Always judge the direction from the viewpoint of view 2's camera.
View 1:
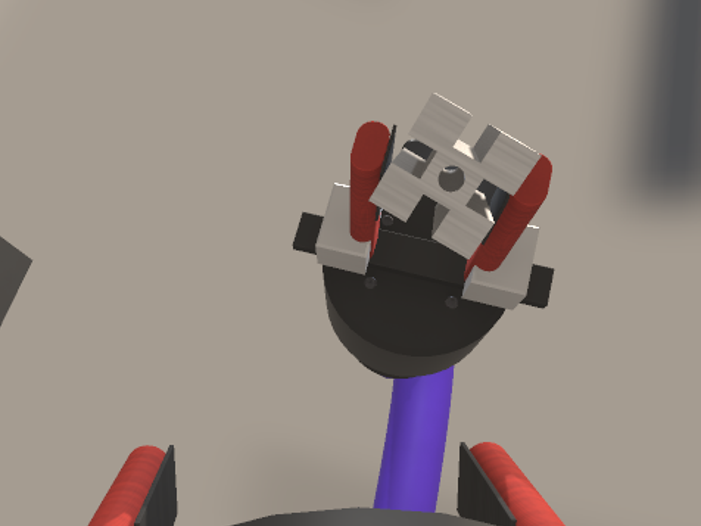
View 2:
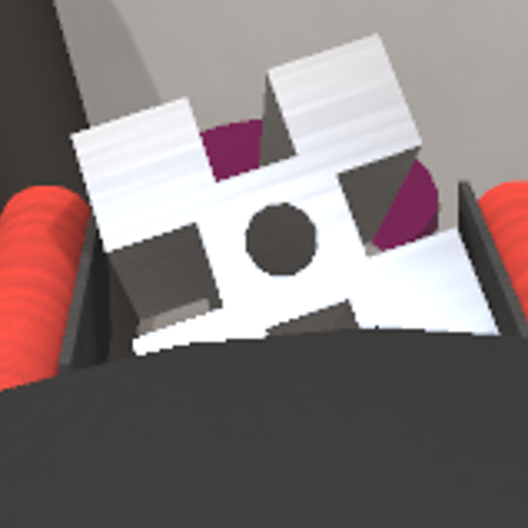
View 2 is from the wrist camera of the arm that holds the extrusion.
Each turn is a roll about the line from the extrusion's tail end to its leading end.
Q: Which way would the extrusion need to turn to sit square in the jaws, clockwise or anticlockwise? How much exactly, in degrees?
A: Clockwise, 18 degrees

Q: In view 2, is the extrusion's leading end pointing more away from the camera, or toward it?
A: Away

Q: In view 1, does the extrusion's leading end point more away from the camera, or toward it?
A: Toward
